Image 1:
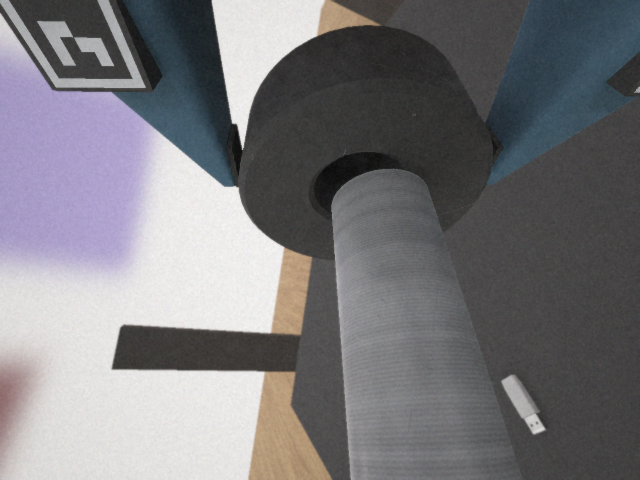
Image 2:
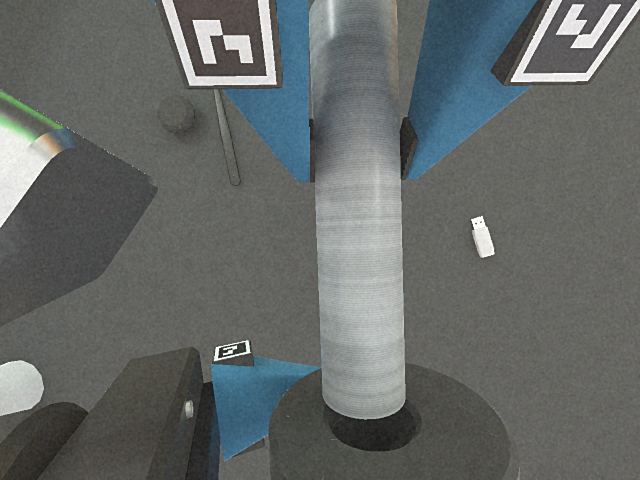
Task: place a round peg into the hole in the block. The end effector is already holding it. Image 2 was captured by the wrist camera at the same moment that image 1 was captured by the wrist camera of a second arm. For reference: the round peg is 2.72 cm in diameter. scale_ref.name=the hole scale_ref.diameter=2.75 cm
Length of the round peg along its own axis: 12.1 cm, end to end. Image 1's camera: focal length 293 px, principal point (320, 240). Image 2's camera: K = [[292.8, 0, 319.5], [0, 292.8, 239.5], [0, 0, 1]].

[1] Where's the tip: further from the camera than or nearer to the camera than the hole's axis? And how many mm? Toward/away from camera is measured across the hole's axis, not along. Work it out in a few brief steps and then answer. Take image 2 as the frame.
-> Image 2: tip at (363, 392), hole at (370, 414)
Image 1: tip at (379, 204), hole at (360, 193)
Let g be the gap along the axis, d the offset away from image 2's camera, and s the offset to the right in image 2
s ≈ -2.3 mm
In image 2 it looks 6.2 mm out along the axis: 0.83 g + 0.56 d + 0.01 s = 6.2
In image 1 it looks 4.6 mm across the axis (right is positive): 0.78 d - 0.63 s = 4.6
Solving: g = 4.8 mm, d = 4.0 mm
Answer: Further, 4.0 mm
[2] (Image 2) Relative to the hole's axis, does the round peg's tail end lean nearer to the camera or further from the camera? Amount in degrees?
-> 0°
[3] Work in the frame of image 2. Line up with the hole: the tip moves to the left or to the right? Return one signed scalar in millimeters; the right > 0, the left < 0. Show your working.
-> Tip at (363, 392), hole at (370, 414)
Gap along the axis ≈ 4.8 mm
Pushed straight in, it lands at (363, 406)
Its miss has a component of 7.1 px to the left
Scale that way ≈ 3.1 px/mm
Offset = 7.1 / 3.1 = 2.3 mm
Answer: 2.3
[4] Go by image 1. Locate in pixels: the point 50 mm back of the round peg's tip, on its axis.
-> (417, 407)
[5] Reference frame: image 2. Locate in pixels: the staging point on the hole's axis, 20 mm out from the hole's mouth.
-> (369, 353)
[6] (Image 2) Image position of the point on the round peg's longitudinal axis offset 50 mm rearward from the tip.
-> (358, 243)
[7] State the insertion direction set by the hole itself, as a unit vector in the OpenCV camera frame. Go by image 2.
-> [0.04, 1.00, 0.05]
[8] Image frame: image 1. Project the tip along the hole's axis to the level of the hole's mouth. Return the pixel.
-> (376, 192)
